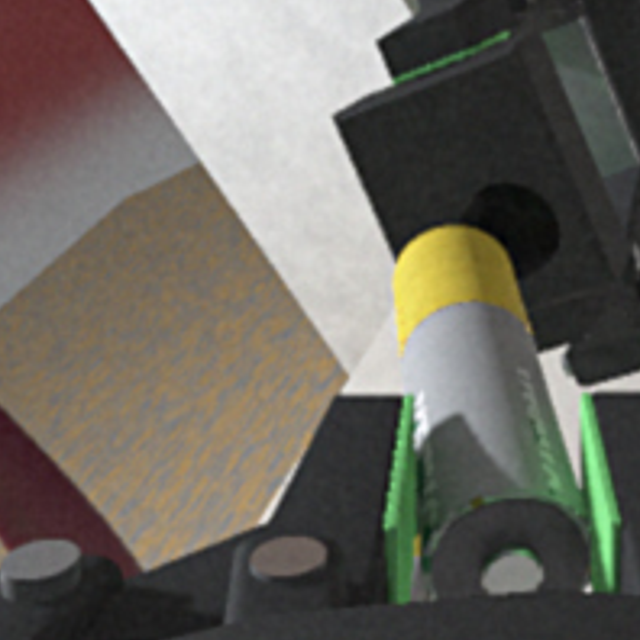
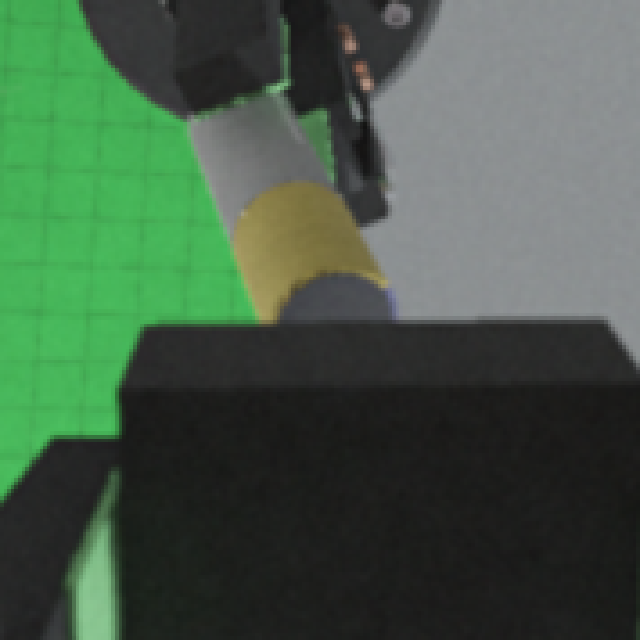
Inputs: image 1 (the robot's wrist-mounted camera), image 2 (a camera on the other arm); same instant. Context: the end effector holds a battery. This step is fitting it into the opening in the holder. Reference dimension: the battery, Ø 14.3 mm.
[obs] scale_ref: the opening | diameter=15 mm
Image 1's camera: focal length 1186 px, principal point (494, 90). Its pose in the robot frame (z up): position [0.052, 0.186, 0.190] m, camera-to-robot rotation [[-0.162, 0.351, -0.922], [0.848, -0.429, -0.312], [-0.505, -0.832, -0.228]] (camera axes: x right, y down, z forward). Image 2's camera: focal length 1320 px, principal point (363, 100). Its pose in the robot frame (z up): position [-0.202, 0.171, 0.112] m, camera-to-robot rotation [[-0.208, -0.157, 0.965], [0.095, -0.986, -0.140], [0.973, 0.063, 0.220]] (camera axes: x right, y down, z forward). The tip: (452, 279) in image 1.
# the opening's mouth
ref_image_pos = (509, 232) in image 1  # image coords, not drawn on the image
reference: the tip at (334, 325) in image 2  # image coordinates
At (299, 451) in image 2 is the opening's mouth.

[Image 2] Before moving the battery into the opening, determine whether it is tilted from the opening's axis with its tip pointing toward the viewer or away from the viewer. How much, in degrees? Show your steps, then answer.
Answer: Tip at (334, 325)
50 mm back along its center line: (239, 120)
If it were straight, that would be at (329, 216)
The difference has a component of 102.3 px toward the viewer
At about 7.0 px/mm, that's 102.3 / 7.0 = 14.6 mm
Its tail end leans asin(14.6 / 50) = 17° that way, so its tip points away from the viewer
Answer: Away, 17°
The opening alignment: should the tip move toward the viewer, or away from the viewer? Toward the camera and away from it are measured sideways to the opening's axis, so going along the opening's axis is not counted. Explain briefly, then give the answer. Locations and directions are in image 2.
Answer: Image 2: tip at (334, 325), opening at (299, 451)
Image 1: tip at (452, 279), opening at (509, 232)
Let g be the gap along the axis, d the offset away from image 2's camera, and s the offset to the right in image 2
s ≈ 3.4 mm
In image 2 it looks 12.8 mm out along the axis: 0.39 g - 0.92 d + 0.03 s = 12.8
In image 1 it looks 8.6 mm out along the axis: 0.39 g + 0.78 d - 0.49 s = 8.6
Solving: g = 29.2 mm, d = -1.4 mm
Answer: Away
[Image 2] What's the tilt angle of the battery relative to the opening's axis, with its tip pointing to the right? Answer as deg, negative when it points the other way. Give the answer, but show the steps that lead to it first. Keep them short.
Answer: Tip at (334, 325)
50 mm back along its center line: (239, 120)
If it were straight, that would be at (329, 216)
The difference has a component of 88.4 px to the left
At about 7.14 px/mm, that's 88.4 / 7.14 = 12.4 mm
Its tail end leans asin(12.4 / 50) = 14° that way, so its tip points to the right
Answer: +14
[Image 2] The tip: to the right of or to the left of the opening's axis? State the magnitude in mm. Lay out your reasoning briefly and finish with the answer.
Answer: Tip at (334, 325), opening at (299, 451)
Gap along the axis ≈ 29.0 mm
Pushed straight in, it lands at (339, 434)
Its miss has a component of 40.3 px to the right
Scale that way ≈ 11.97 px/mm
Offset = 40.3 / 11.97 = 3.4 mm
Answer: Right, 3.4 mm
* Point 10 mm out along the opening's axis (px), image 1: (491, 255)
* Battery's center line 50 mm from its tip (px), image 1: (510, 566)
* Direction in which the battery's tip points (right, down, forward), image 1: [-0.13, -0.31, 0.94]
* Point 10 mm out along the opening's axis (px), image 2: (301, 406)
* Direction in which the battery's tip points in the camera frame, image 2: [0.28, 0.42, -0.86]
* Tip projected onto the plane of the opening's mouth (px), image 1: (509, 207)
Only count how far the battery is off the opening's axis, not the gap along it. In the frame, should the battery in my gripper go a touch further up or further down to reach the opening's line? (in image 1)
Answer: down
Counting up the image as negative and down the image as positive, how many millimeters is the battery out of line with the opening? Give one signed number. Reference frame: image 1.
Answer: -3.7 mm
